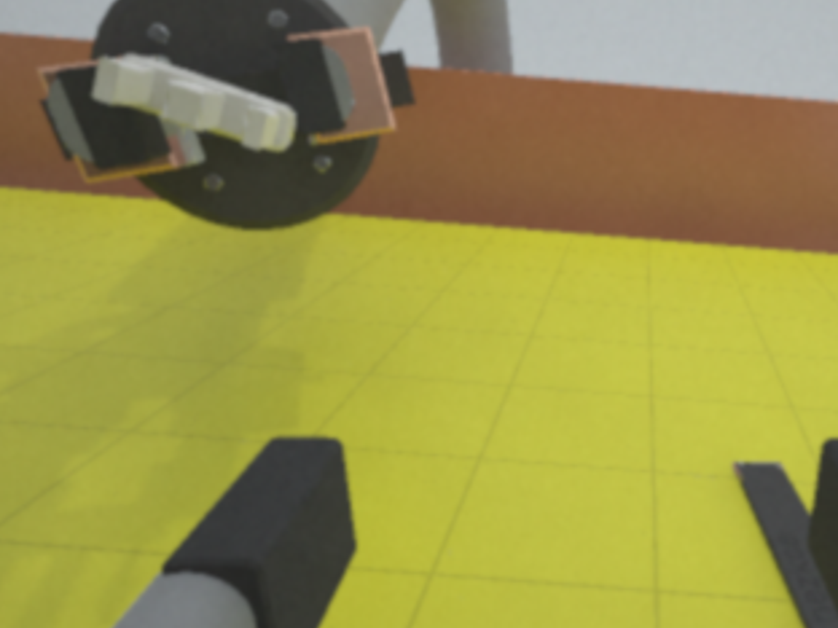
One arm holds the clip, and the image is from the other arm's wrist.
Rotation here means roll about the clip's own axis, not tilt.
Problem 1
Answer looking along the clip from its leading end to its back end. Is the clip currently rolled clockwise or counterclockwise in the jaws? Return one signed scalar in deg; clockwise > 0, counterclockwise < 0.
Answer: 29

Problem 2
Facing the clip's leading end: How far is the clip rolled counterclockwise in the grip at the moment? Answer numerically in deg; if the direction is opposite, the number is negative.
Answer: -29

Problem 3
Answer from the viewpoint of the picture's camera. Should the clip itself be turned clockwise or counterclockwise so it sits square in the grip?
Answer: Counterclockwise

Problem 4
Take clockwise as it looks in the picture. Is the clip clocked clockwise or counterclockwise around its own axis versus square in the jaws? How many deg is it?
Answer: Clockwise, 29 degrees
